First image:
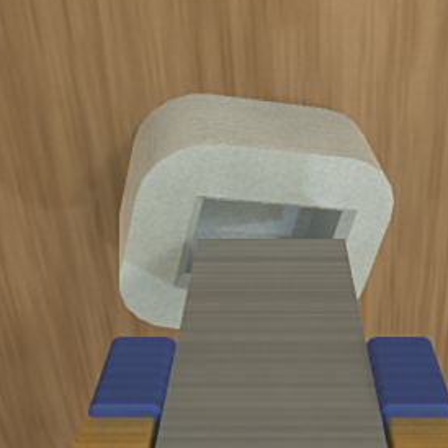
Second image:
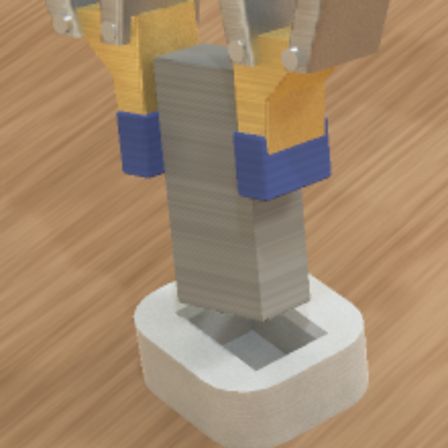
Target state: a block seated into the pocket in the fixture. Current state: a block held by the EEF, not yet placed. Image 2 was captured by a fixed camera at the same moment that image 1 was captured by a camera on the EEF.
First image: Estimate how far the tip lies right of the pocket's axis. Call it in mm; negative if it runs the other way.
-0.3
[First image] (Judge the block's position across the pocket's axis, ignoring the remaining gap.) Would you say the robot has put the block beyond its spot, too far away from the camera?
Yes
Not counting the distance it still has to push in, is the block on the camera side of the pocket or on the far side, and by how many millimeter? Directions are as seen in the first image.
On the far side, 1.2 mm.
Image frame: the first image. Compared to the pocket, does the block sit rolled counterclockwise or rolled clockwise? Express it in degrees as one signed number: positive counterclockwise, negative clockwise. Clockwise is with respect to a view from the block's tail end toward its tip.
+13
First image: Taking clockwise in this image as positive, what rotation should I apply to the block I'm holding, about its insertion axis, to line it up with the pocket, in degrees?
+13°
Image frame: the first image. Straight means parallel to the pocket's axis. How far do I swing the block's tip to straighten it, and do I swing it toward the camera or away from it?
16°, toward the camera
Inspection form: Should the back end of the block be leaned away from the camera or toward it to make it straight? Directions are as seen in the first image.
The back end should be leaned 16° away from the camera.
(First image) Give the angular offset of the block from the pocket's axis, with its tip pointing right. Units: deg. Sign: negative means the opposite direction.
+7
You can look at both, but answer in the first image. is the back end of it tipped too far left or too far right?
left
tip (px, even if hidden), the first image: [271, 278]
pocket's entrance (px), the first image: [265, 249]
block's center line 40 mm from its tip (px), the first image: [271, 440]
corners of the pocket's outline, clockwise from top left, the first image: [204, 205], [345, 217], [320, 288], [185, 280]
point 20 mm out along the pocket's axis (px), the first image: [286, 330]
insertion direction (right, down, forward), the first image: [-0.18, -0.45, 0.87]
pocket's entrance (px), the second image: [250, 322]
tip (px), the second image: [244, 302]
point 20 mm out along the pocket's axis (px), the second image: [242, 253]
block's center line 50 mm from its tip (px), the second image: [224, 91]
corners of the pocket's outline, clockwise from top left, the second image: [186, 312], [246, 282], [316, 333], [255, 364]
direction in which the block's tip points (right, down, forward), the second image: [0.02, 0.91, 0.41]
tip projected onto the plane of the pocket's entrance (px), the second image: [247, 325]
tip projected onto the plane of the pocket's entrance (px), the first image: [265, 253]
